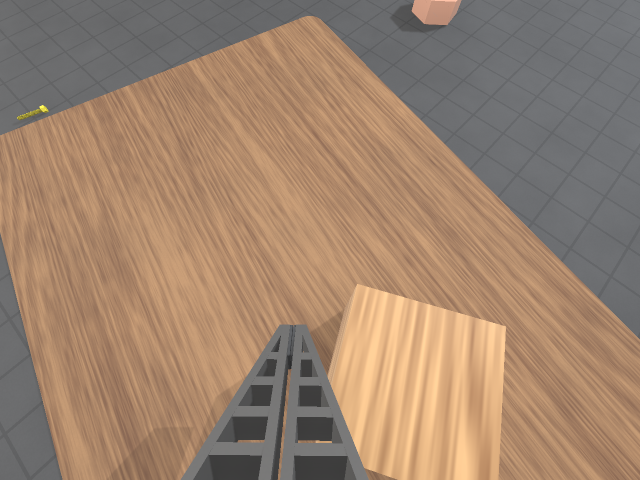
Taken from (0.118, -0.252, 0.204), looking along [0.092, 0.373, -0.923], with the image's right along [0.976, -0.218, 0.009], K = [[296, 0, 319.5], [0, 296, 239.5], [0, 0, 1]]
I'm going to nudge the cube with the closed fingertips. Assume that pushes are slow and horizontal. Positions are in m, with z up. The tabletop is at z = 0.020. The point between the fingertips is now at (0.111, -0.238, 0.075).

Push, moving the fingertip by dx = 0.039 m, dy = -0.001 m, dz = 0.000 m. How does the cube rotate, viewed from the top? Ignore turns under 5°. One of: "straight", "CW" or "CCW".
CW

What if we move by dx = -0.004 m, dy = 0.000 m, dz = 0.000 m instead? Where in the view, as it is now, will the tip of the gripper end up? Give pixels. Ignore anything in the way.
(285, 333)

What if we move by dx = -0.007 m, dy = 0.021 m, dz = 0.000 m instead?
(268, 288)

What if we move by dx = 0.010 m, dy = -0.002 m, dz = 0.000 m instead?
(317, 331)

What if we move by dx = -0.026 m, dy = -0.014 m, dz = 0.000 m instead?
(235, 383)

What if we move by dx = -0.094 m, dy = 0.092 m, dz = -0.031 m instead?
(115, 217)

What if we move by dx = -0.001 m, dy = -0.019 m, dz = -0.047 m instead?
(303, 377)

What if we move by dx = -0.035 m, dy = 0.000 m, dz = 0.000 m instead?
(210, 351)

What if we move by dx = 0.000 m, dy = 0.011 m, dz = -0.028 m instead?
(293, 316)
